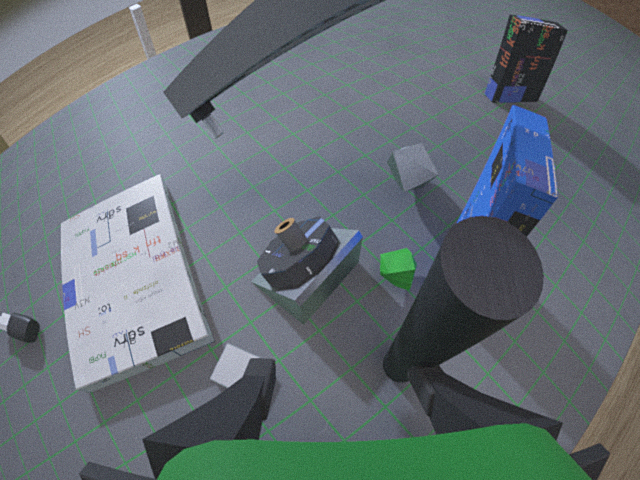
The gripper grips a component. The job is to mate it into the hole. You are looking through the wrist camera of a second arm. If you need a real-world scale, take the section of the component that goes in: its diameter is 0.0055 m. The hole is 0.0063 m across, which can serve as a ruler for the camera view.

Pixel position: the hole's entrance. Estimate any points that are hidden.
[284, 225]
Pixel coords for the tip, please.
[219, 136]
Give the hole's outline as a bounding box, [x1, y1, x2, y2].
[279, 221, 289, 229]
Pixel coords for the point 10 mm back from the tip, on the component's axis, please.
[207, 118]
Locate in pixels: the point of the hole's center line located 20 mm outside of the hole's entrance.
[260, 192]
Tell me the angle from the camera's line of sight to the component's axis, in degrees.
88
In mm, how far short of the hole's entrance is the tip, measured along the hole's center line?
52 mm
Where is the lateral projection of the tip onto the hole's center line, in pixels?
[220, 135]
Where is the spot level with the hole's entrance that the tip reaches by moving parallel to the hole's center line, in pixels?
[283, 225]
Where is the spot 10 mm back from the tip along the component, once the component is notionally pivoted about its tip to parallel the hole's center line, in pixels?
[207, 118]
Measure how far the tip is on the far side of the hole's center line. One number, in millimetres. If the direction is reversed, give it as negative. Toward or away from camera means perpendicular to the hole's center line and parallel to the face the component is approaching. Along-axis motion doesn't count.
0
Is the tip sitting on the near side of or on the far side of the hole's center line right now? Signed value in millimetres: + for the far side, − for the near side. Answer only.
0
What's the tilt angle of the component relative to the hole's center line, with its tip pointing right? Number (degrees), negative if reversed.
0
